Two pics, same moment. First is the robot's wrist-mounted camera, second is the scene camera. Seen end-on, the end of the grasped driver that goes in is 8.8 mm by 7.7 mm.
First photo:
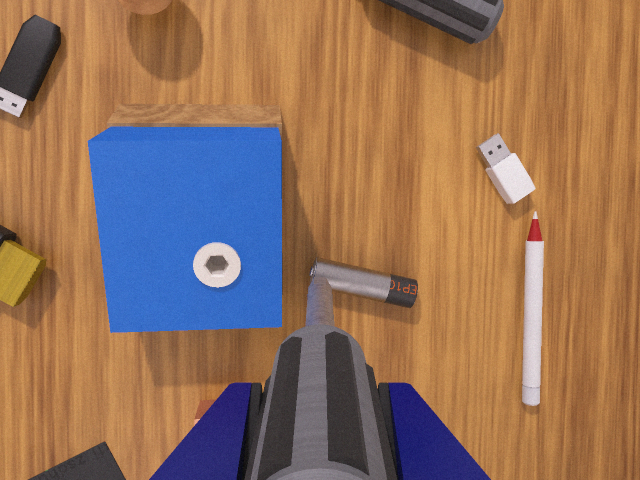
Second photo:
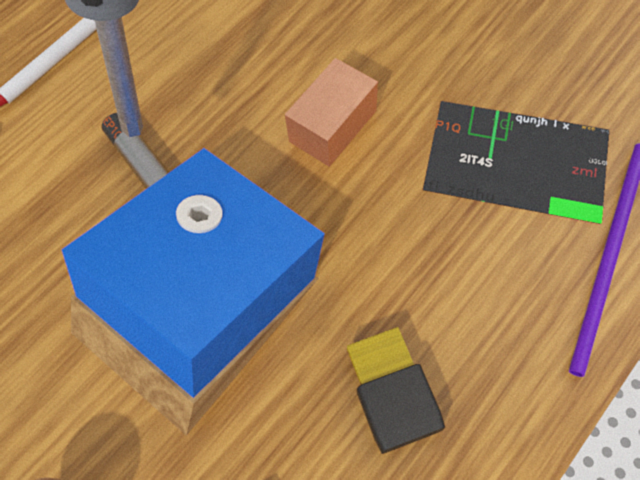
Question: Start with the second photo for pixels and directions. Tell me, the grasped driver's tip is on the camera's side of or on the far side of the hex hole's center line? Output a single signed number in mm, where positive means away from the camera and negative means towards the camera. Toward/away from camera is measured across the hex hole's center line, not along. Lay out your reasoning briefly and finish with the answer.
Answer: The second photo: leading end at (132, 129), hex hole at (199, 212)
The first photo: leading end at (319, 287), hex hole at (217, 265)
Let g be the gap along the axis, d the offset away from the second photo's camera, and s the offset to the right in the second photo
s ≈ -24.3 mm
In the second photo it looks 34.8 mm out along the axis: 0.63 g + 0.78 d + 0.05 s = 34.8
In the first photo it looks 39.0 mm across the axis (right is positive): 0.87 d - 0.49 s = 39.0
Solving: g = 18.6 mm, d = 31.1 mm
So: 31.1
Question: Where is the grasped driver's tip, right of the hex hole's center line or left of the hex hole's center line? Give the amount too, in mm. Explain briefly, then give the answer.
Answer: Leading end at (132, 129), hex hole at (199, 212)
Gap along the axis ≈ 19.1 mm
Pushed straight in, it lands at (136, 161)
Its miss has a component of 58.1 px left
Scale that way ≈ 2.39 px/mm
Offset = 58.1 / 2.39 = 24.3 mm
So: Left, 24.3 mm
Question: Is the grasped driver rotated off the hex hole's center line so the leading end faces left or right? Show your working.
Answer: Leading end at (132, 129)
50 mm back along its center line: (113, 44)
If it were straight, that would be at (119, 26)
The difference has a component of 6.0 px left
At about 2.97 px/mm, that's 6.0 / 2.97 = 2.0 mm
Its tail end leans asin(2.0 / 50) = 2° that way, so its leading end points right
So: Right
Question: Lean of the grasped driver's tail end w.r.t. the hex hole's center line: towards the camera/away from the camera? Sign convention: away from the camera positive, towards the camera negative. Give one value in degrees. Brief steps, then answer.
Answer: If it were straight, the grasped driver would be seen about 46° from end-on
It's seen about 36° from end-on
Its tail end leans 46 - 36 = 10° towards the camera, so its leading end points away from the camera
So: -10
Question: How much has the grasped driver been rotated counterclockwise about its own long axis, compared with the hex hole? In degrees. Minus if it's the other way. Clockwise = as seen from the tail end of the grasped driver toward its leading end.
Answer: 1
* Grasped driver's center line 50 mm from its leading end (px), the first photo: (319, 335)
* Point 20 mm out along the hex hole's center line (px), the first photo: (213, 286)
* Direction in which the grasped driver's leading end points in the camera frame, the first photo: [0.00, -0.20, 0.98]
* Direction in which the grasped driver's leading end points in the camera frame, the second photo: [-0.12, 0.44, 0.89]
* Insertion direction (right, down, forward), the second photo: [-0.13, 0.59, 0.79]
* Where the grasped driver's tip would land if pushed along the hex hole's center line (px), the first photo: (315, 267)
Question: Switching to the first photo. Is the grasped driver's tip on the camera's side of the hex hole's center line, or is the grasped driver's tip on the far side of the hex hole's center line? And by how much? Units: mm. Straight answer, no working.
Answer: Far side, 2.7 mm
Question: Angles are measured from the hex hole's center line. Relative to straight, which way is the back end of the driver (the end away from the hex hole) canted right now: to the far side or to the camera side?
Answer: Camera side
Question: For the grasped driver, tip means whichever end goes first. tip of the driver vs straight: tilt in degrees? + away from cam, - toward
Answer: +8°
